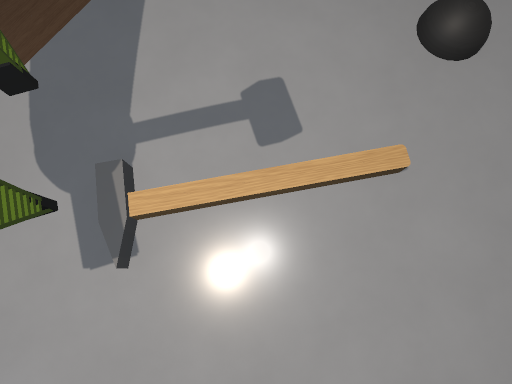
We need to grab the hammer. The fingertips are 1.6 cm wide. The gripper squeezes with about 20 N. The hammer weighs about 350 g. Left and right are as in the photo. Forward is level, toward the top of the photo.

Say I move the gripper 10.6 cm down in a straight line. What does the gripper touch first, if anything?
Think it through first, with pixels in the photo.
Path of the gripper's tip: (32, 146) to (111, 189)
Height above the table: 9.5 cm to -1.1 cm
After 7.3 cm, a finger hits the hammer at (113, 226).
Answer: The hammer
